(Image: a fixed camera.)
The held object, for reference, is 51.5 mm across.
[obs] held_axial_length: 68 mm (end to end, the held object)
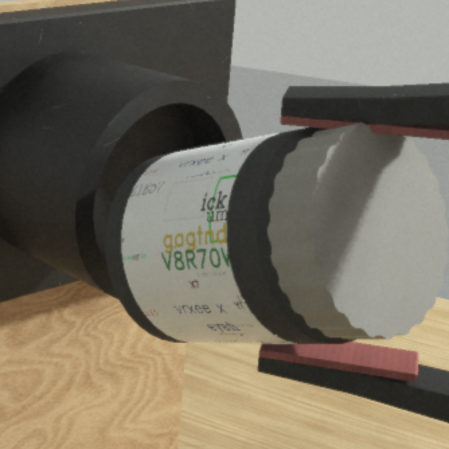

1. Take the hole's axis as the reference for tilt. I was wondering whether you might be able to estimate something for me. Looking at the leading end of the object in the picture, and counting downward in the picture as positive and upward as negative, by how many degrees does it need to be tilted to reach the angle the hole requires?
-19.5°
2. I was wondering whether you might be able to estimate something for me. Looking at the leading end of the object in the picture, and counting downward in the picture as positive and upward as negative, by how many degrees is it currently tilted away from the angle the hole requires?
+19.5°
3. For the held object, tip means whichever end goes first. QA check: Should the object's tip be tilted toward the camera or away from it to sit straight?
The tip should be tilted 8.7° toward the camera.
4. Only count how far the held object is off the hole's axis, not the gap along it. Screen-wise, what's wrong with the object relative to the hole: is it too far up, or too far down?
It's too far down on the screen.
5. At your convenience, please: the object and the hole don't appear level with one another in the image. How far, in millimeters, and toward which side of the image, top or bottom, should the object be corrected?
Toward the top, 13 mm
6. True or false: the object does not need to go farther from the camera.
False
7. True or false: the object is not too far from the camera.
True
